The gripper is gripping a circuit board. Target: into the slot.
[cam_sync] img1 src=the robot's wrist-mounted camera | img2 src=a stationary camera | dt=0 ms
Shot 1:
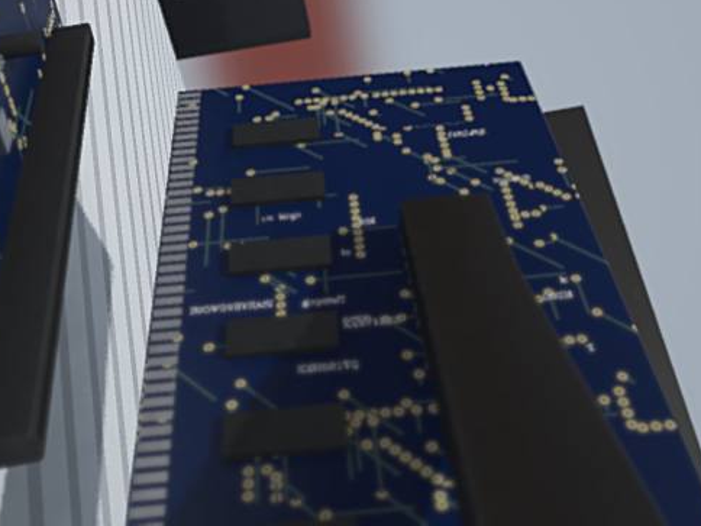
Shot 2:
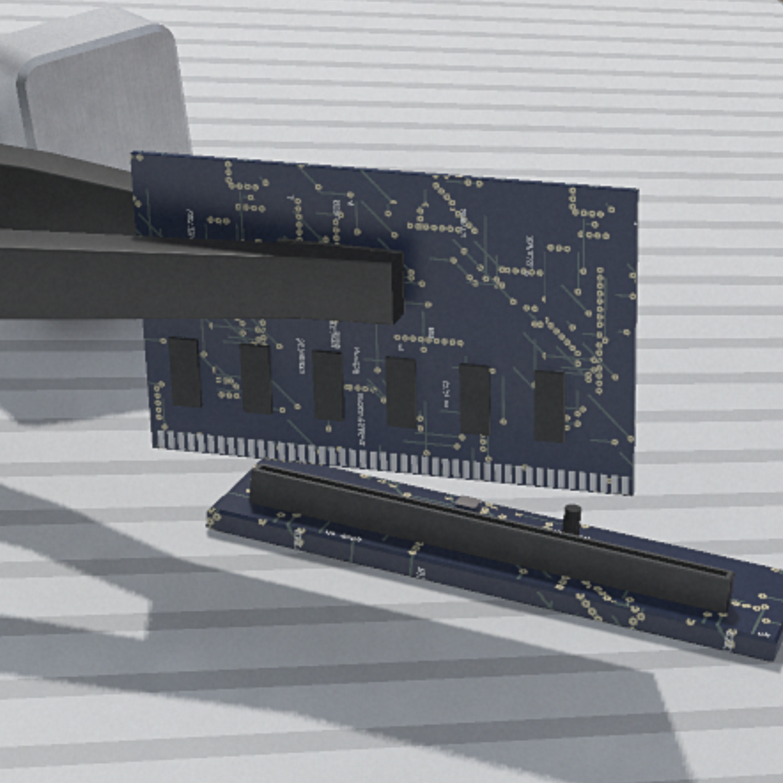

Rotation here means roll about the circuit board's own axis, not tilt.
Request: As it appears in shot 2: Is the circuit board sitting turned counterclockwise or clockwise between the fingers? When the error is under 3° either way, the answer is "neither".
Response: Counterclockwise
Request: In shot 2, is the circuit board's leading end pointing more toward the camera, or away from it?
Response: Away
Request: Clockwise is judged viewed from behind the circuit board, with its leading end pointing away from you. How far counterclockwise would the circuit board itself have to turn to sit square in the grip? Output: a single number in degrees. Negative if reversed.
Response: -4
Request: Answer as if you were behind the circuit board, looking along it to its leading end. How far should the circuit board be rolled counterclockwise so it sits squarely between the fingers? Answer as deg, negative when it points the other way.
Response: -4
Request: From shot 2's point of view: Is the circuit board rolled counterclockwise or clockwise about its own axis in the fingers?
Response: Counterclockwise
